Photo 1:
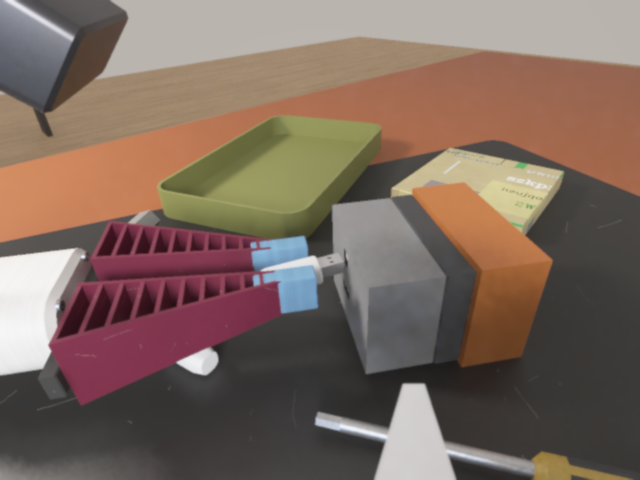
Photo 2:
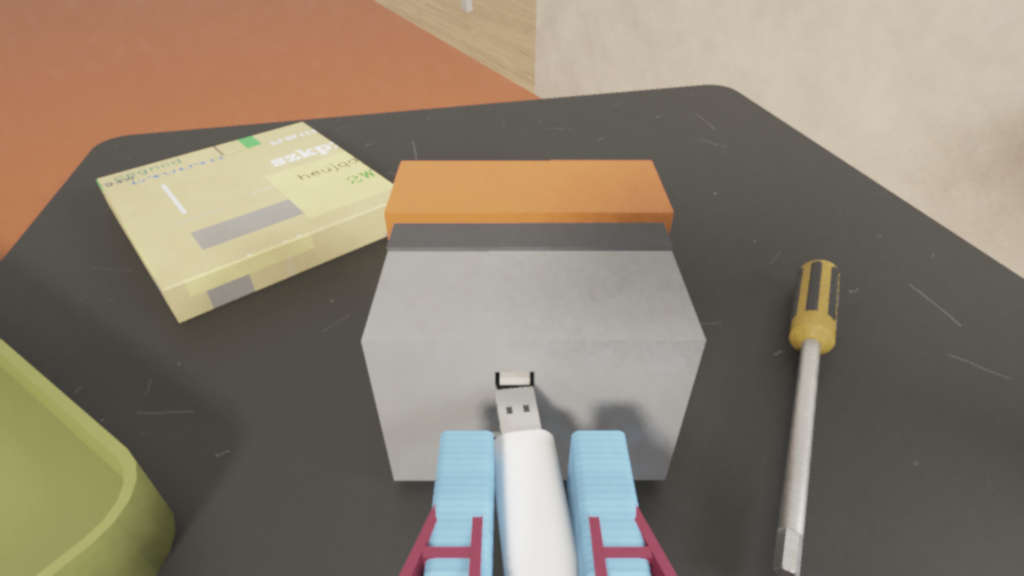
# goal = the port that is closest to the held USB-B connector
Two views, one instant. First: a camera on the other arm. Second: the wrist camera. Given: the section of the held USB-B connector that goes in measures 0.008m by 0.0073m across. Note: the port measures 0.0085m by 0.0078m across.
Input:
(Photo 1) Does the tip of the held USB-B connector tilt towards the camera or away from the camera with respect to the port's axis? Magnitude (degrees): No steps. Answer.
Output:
Away, 4°

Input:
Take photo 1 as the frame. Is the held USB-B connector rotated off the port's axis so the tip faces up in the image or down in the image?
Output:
Up

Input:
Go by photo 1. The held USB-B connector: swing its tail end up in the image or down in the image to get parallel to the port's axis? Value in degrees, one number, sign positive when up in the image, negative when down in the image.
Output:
7

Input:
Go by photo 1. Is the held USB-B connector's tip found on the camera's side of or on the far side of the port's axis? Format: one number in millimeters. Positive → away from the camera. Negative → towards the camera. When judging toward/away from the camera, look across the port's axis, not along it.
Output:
1.5

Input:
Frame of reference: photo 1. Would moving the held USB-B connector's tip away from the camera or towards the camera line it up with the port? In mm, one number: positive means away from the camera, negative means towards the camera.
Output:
-1.5
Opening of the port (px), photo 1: (345, 258)
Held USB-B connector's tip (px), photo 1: (342, 263)
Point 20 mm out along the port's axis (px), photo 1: (304, 264)
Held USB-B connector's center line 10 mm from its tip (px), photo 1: (322, 268)
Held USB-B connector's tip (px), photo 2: (514, 397)
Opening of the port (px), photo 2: (514, 384)
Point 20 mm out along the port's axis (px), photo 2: (515, 463)
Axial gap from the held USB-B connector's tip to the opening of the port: 1.8 mm
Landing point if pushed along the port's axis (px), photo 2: (514, 391)
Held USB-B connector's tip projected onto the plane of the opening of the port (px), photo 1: (345, 262)
